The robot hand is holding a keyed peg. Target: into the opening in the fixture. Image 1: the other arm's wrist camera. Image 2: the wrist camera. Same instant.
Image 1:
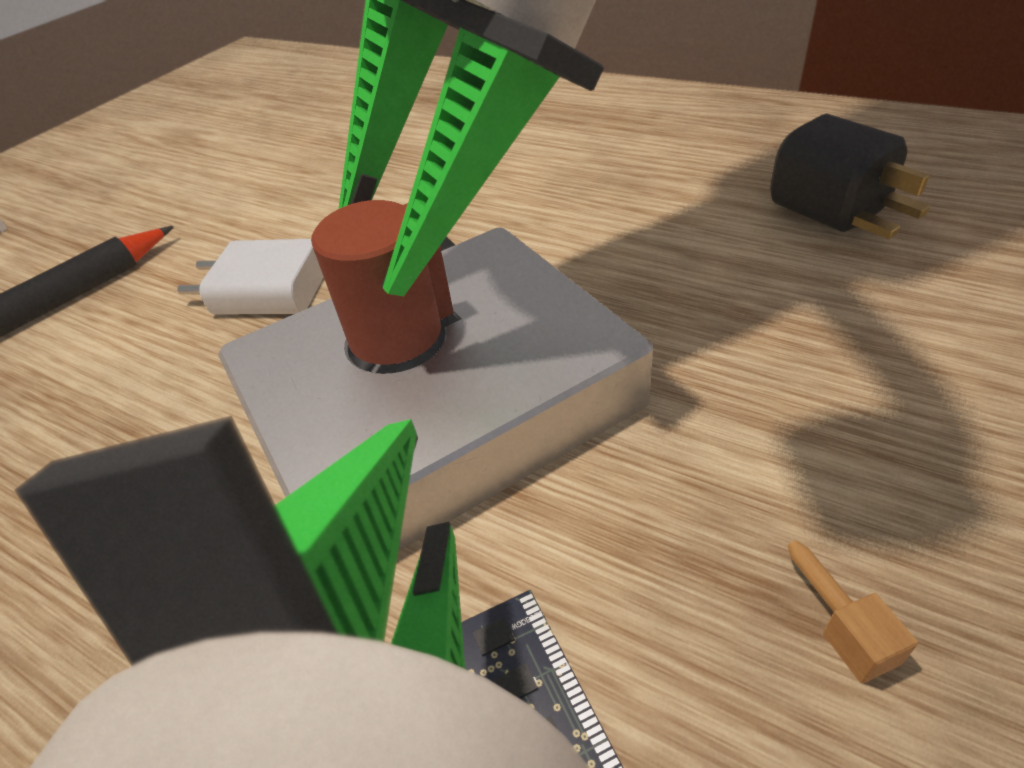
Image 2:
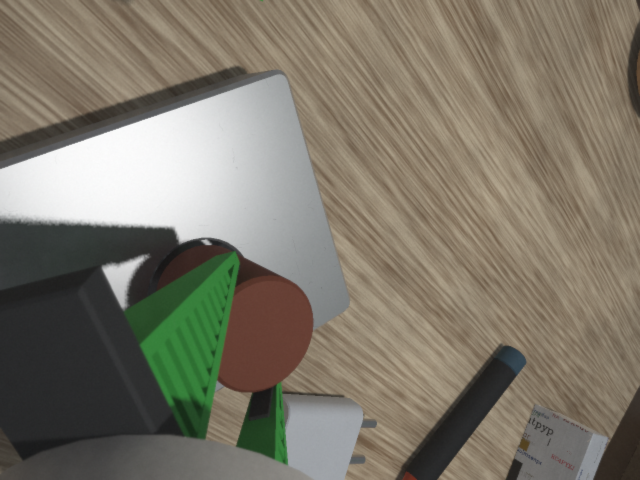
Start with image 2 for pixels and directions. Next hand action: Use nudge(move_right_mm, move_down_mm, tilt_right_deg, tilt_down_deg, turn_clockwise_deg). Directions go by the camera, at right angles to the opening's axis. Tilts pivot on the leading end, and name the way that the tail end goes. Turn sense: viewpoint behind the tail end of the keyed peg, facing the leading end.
nudge(0.1, 0.0, 0, 0, 0)
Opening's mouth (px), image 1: (395, 337)
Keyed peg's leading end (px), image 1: (395, 334)
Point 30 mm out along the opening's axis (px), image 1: (374, 266)
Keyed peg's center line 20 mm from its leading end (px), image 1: (381, 288)
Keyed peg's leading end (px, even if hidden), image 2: (203, 291)
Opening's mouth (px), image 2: (202, 290)
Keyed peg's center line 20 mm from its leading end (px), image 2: (228, 309)
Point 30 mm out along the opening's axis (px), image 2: (241, 319)
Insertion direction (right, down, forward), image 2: [-0.55, -0.19, 0.81]
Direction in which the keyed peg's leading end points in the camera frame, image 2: [-0.55, -0.19, 0.81]
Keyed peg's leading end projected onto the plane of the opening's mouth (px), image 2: (202, 290)
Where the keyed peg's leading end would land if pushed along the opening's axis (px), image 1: (396, 337)
